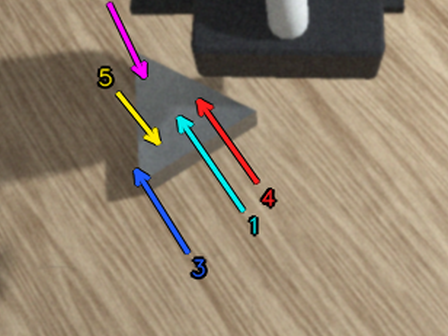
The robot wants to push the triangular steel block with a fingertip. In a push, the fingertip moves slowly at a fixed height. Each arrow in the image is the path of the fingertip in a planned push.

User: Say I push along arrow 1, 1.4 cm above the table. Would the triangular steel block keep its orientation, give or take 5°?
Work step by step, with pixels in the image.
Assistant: The push goes from (242, 209) to (179, 118).
In the image, it goes mostly up.
The center of mass is at (178, 119).
The push's line passes through the center of mass.
Pushing up, through the center of mass, slides it with almost no turn.
Answer: Yes
